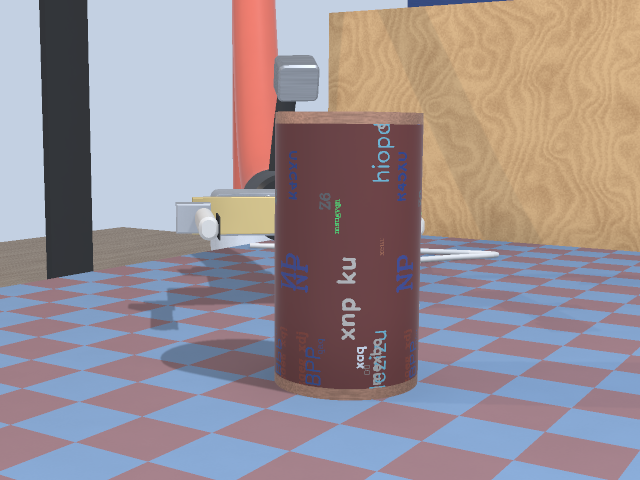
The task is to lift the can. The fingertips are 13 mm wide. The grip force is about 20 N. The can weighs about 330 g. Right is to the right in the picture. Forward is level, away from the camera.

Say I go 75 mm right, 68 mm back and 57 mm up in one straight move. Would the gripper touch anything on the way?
Yes.
